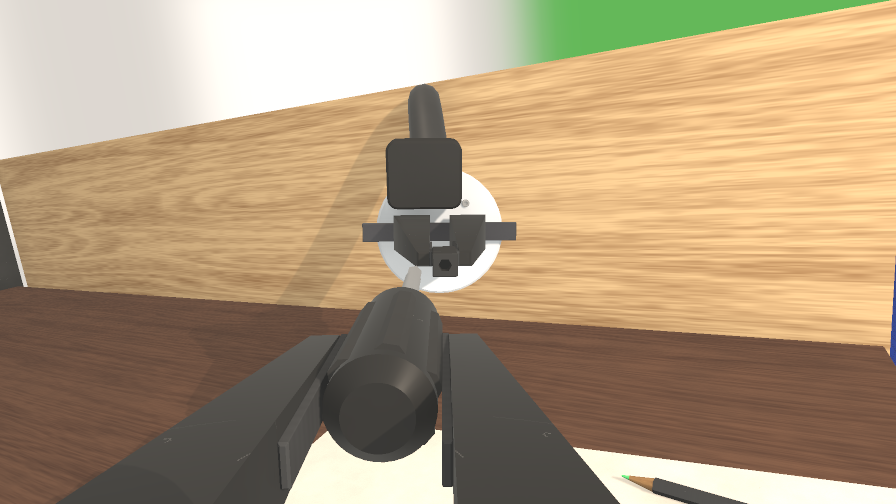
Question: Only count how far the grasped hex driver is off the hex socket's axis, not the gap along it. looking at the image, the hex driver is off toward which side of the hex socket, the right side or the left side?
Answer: the left side

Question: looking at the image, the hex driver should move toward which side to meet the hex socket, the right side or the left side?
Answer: the right side

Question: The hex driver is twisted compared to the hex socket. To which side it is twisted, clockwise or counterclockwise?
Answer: Counterclockwise

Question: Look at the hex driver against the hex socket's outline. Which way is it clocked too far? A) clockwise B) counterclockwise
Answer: B

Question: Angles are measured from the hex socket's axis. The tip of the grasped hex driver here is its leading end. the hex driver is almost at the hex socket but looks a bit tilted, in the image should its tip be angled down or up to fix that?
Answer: its tip should be angled down.

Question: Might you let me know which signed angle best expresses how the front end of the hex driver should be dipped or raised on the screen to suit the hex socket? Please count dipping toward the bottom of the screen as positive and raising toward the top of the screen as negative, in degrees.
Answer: +2°

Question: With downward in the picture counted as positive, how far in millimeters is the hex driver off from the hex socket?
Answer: -2.1 mm

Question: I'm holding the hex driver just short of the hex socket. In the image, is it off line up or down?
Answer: up
